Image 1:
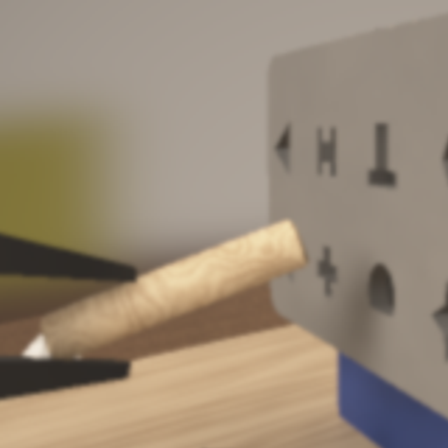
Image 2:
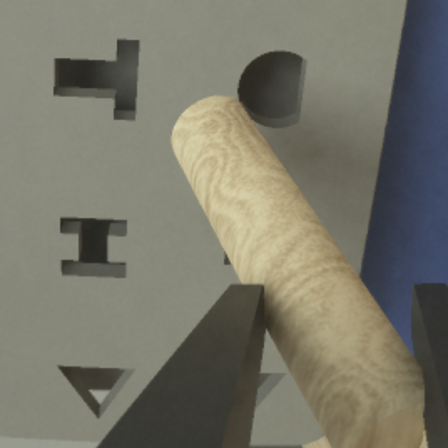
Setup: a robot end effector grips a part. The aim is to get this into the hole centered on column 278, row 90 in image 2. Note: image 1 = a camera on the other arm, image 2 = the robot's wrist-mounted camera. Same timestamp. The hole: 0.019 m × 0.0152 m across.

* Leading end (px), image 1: (301, 247)
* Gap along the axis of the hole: 25 mm
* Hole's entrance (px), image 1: (381, 294)
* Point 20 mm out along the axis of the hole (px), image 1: (320, 300)

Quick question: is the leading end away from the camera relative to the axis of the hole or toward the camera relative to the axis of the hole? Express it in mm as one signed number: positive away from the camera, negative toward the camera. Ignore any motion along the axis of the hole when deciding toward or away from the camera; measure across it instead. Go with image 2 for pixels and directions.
-3

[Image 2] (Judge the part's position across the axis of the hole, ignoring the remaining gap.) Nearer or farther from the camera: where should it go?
farther
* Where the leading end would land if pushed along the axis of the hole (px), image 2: (209, 91)
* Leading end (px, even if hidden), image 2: (211, 130)

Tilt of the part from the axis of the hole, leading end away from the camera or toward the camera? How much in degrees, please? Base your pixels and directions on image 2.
Toward, 16°

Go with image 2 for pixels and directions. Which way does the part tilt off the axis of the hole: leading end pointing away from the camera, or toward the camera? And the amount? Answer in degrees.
Toward, 16°
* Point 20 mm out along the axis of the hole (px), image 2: (288, 119)

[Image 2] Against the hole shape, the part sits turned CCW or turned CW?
CCW

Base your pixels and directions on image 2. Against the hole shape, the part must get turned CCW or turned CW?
CW
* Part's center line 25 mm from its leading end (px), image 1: (221, 277)

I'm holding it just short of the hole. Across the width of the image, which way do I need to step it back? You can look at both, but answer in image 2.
To the right.

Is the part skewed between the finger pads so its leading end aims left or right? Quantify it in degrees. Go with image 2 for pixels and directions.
Left, 25°
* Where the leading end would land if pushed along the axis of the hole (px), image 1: (379, 241)
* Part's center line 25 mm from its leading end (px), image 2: (256, 204)

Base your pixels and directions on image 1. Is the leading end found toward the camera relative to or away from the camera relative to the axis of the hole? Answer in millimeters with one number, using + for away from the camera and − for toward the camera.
-1

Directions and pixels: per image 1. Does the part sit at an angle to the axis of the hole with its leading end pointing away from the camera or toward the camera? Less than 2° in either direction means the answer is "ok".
Toward

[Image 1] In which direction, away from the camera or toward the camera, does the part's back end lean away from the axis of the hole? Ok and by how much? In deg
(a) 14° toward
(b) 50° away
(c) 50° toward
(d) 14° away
d
